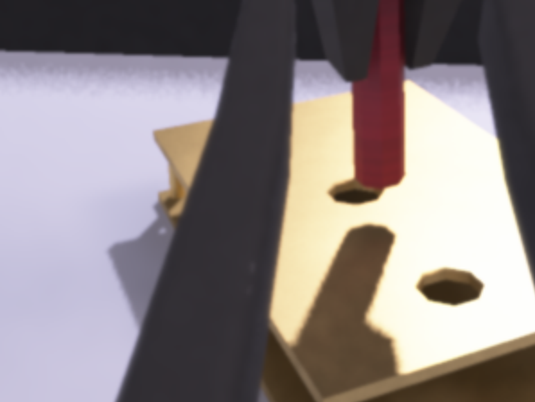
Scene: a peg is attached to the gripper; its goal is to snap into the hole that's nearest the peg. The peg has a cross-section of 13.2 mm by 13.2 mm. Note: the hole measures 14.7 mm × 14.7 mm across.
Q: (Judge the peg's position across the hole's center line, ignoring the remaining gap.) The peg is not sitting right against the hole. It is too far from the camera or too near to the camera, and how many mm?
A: Too near to the camera, by 11.6 mm.

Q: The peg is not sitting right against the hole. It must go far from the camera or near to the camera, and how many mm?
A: Far from the camera, by 11.6 mm.

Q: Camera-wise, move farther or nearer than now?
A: Farther

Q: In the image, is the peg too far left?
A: No

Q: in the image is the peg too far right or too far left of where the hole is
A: too far right

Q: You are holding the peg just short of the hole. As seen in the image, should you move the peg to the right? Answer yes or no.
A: No
